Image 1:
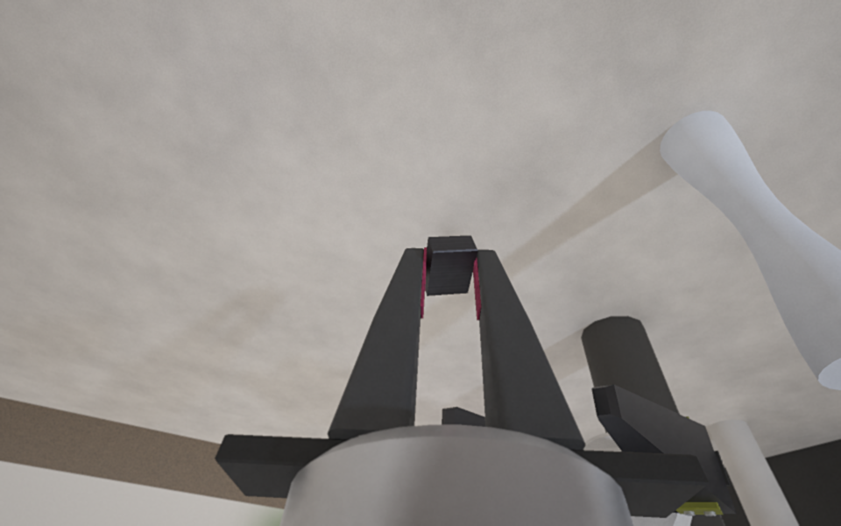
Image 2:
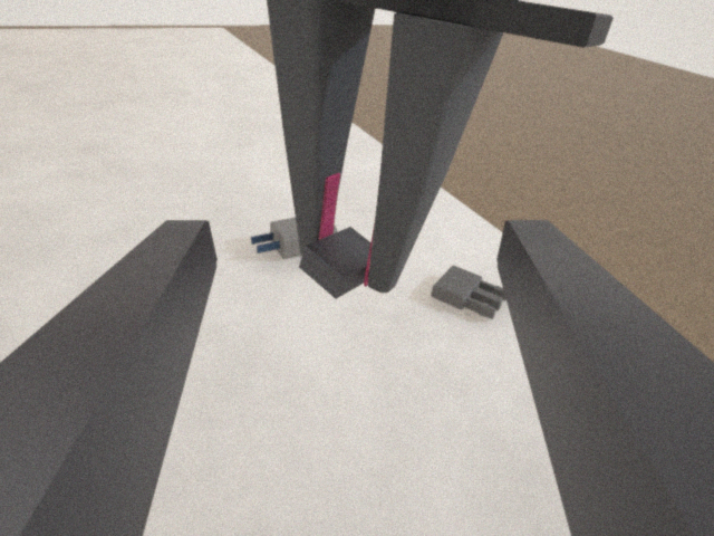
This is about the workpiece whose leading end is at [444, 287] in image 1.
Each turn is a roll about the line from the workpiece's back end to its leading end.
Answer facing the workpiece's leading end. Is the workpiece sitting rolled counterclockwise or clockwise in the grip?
Clockwise
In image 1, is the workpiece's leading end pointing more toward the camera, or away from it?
Away
